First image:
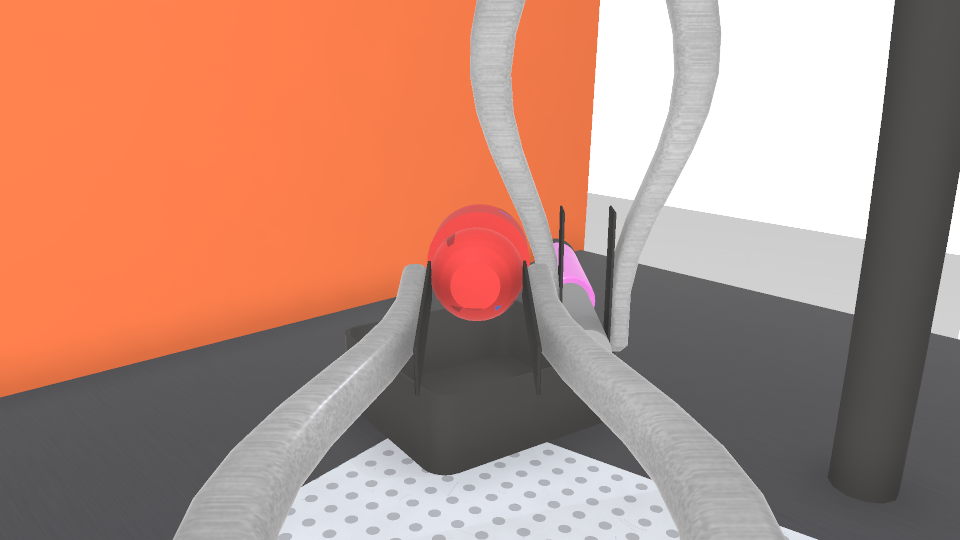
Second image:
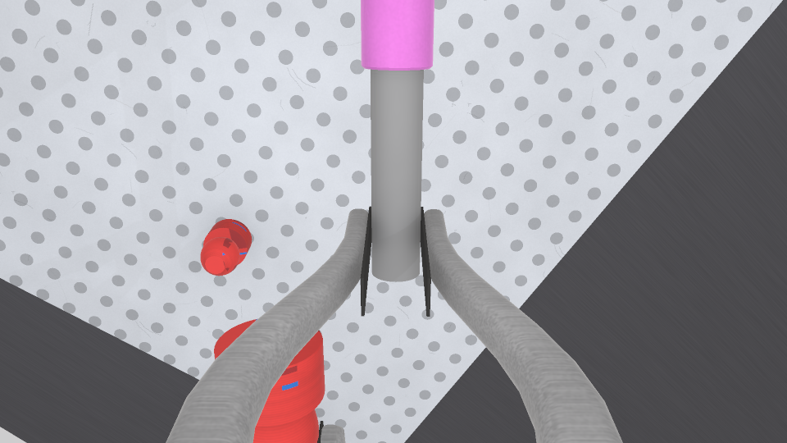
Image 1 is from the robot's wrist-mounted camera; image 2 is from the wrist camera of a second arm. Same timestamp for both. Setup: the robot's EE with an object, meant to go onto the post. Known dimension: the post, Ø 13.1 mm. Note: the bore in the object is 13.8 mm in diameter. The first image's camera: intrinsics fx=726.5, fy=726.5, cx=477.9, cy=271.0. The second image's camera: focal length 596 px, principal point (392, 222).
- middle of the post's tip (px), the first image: (587, 352)
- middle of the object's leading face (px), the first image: (480, 251)
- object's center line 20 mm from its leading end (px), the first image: (477, 268)
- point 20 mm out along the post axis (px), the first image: (596, 379)
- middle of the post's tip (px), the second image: (395, 272)
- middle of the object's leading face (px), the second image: (269, 341)
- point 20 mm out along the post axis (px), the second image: (395, 337)
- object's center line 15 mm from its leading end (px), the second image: (273, 396)
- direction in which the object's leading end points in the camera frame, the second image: [0.00, -0.95, -0.33]
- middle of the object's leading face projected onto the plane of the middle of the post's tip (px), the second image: (267, 321)
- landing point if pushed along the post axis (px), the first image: (480, 247)
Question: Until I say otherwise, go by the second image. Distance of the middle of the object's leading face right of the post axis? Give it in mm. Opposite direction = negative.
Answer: -32
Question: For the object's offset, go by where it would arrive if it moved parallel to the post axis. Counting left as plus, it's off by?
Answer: 32 mm
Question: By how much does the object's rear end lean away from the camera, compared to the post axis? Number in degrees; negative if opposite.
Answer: 0.6
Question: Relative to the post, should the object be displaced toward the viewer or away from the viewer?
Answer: Away from the viewer
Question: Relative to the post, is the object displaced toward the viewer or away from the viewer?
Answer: Toward the viewer
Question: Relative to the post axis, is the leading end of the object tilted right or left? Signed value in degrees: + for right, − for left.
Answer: -0.2
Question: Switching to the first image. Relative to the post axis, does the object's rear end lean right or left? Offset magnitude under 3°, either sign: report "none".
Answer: none
